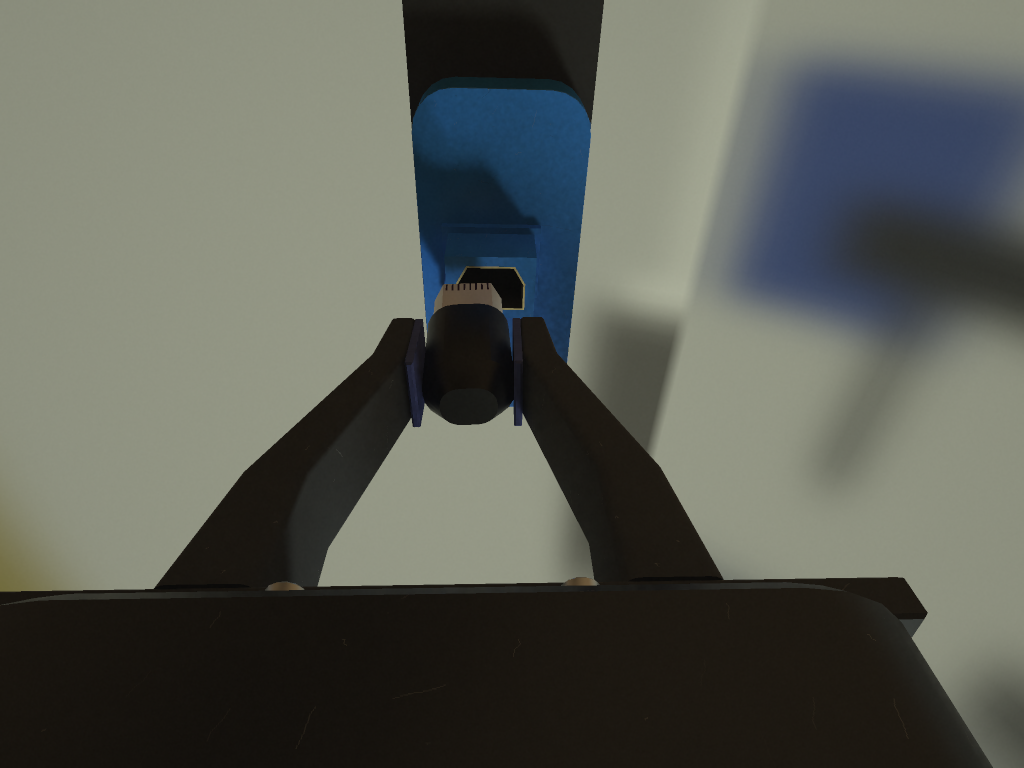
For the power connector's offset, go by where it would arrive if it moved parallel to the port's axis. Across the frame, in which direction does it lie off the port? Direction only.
left
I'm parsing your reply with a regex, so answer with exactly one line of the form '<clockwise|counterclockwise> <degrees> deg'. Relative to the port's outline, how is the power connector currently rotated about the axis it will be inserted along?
counterclockwise 2 deg
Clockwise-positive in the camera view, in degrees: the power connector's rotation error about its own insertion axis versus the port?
-2°
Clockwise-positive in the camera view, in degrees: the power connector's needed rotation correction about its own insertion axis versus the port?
2°
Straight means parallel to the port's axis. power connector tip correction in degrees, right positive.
3
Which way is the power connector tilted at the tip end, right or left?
Left
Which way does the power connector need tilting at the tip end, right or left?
Right
